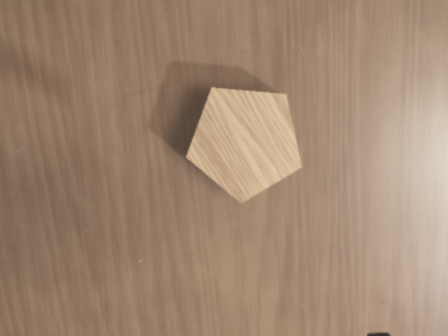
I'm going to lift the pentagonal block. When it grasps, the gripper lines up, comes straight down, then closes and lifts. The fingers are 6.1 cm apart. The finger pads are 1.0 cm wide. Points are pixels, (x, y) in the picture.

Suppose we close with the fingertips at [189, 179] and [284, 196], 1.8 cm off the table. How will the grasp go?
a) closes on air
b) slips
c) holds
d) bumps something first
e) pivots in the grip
b
